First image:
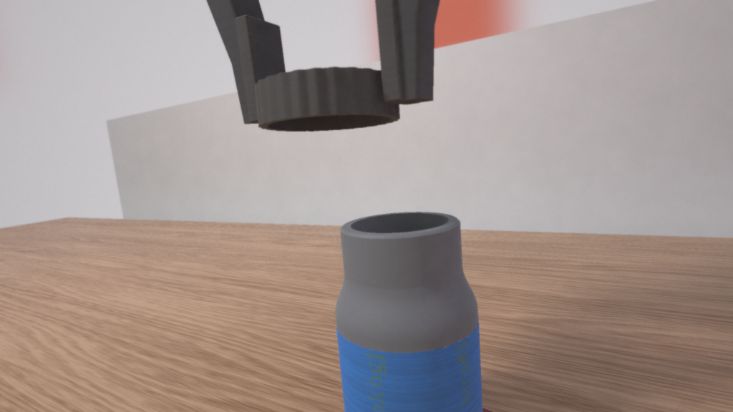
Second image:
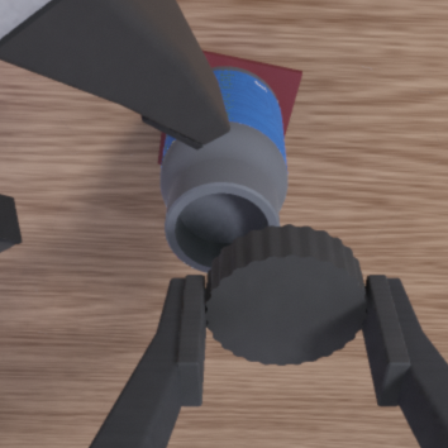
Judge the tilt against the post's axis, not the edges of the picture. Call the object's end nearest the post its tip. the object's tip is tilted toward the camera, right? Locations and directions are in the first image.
yes
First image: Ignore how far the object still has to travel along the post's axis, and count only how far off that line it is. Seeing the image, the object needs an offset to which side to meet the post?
The right
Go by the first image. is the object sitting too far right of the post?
no
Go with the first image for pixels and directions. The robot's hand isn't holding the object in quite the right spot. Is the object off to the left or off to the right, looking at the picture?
It's off to the left.
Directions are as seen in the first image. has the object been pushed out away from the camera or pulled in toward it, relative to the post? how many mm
pushed out away from the camera, 2.8 mm
